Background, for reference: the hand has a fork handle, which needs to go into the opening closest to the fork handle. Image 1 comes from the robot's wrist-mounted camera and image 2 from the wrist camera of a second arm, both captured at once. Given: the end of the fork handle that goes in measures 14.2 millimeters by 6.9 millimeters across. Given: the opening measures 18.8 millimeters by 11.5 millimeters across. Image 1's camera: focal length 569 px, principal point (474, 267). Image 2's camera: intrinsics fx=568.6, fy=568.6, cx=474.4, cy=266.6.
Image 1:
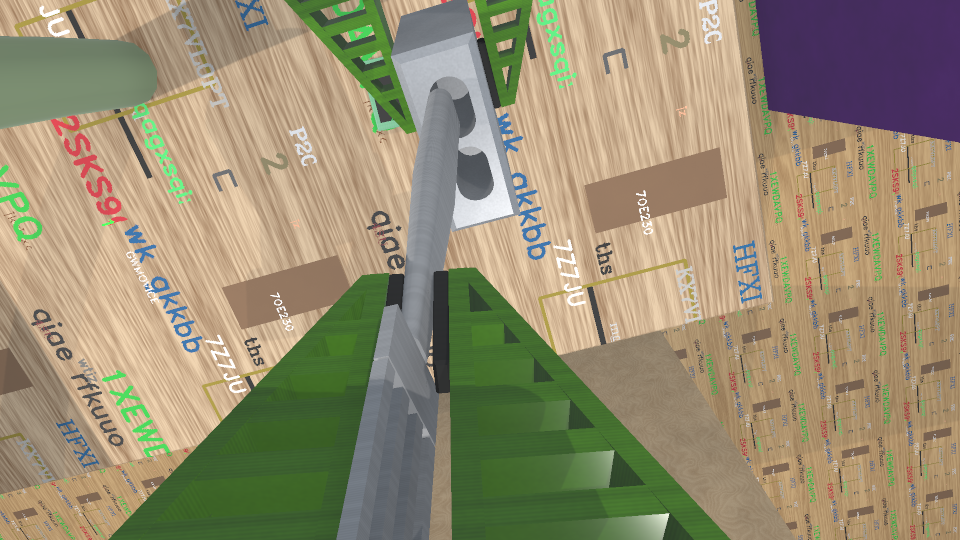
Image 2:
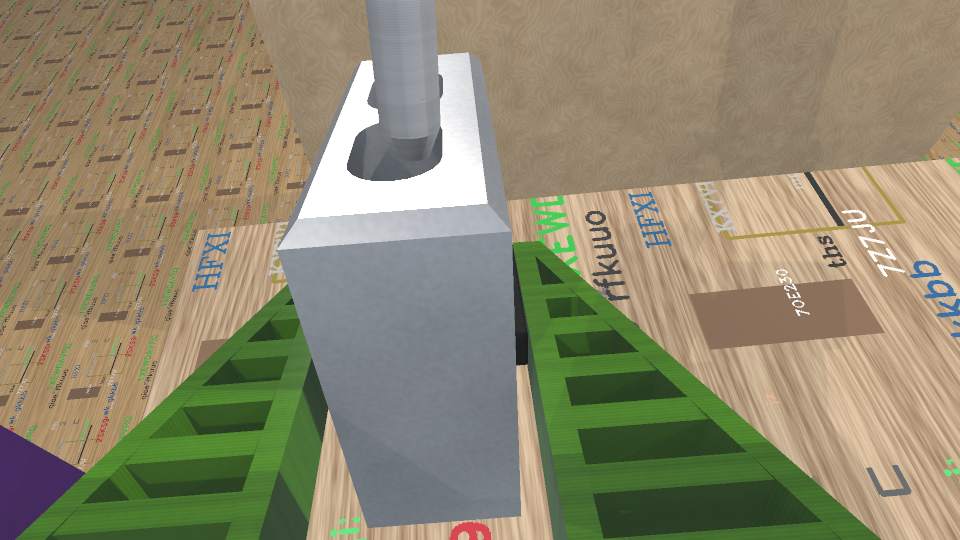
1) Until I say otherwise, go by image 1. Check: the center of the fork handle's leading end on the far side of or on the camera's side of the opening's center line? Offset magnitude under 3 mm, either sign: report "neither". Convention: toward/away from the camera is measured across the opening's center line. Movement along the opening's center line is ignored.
neither
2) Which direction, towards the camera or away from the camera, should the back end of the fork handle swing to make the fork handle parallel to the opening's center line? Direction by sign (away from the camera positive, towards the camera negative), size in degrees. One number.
-1
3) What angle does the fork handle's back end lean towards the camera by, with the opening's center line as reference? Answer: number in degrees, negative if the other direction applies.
-1
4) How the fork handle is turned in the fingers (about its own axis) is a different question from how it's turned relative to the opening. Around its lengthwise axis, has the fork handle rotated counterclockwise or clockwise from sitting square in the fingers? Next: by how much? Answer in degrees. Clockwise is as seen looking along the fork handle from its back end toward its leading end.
13° counterclockwise
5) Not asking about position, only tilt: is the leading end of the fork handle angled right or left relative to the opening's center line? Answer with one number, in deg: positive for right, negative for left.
3
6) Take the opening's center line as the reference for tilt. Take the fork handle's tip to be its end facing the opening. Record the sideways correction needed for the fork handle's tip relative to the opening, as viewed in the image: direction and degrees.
Left, 3°
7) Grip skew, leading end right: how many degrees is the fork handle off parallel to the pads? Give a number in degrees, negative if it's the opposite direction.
3
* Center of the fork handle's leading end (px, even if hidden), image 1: (444, 107)
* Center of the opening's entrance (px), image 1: (452, 108)
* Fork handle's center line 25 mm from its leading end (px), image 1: (440, 142)
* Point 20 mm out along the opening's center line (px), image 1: (454, 134)
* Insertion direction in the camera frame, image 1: [-0.05, -0.58, 0.82]
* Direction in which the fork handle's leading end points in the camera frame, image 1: [0.00, -0.59, 0.81]
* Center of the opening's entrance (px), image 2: (396, 146)
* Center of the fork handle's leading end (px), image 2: (413, 146)
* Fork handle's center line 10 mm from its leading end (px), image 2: (407, 63)
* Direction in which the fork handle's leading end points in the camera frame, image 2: [0.01, 0.81, 0.59]
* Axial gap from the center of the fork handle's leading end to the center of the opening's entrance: 0.3 mm
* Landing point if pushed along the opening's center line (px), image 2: (414, 148)
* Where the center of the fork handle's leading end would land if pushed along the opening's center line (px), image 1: (444, 107)
